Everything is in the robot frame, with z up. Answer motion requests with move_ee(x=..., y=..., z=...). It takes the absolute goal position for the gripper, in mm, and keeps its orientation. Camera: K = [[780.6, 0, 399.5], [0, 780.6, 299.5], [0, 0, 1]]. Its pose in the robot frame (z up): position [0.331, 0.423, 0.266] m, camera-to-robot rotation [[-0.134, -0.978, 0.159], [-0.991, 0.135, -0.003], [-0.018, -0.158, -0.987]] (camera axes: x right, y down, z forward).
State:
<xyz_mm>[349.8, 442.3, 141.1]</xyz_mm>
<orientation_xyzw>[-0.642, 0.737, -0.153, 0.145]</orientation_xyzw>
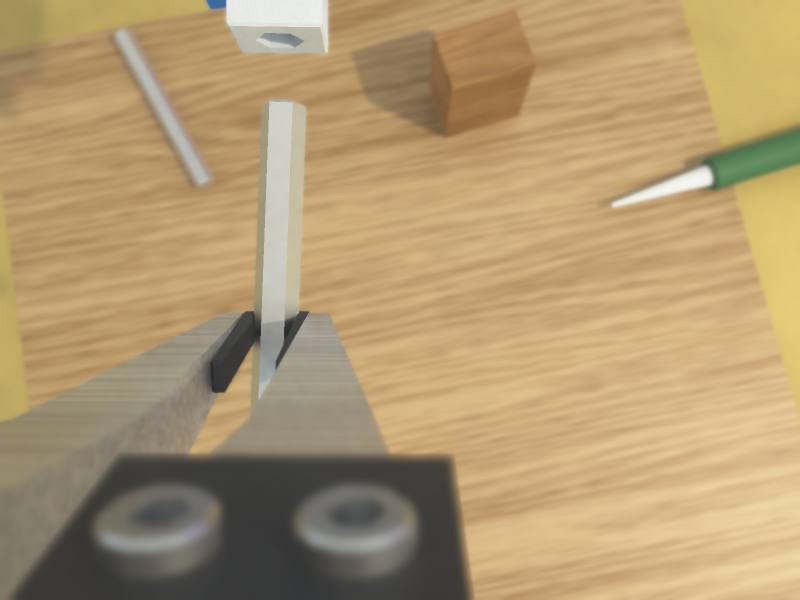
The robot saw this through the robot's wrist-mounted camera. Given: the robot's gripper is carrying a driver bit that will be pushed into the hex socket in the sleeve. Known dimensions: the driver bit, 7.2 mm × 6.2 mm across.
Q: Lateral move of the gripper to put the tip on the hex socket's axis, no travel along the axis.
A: move_ee(x=350.2, y=443.2, z=139.3)
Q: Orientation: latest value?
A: [-0.642, 0.737, -0.153, 0.145]
